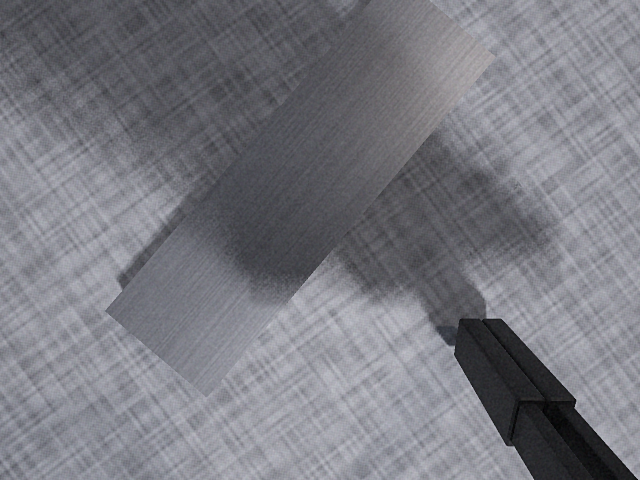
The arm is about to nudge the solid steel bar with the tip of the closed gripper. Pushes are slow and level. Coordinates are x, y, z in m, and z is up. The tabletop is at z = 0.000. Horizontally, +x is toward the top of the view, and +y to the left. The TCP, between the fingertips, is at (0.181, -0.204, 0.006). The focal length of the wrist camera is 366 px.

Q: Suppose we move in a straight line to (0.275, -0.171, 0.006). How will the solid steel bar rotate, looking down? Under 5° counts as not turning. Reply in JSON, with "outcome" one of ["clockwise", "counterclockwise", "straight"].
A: {"outcome": "counterclockwise"}

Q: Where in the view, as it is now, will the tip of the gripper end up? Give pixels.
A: (379, 59)

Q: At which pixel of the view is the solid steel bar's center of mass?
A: (302, 186)

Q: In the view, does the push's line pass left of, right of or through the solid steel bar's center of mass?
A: Right of it
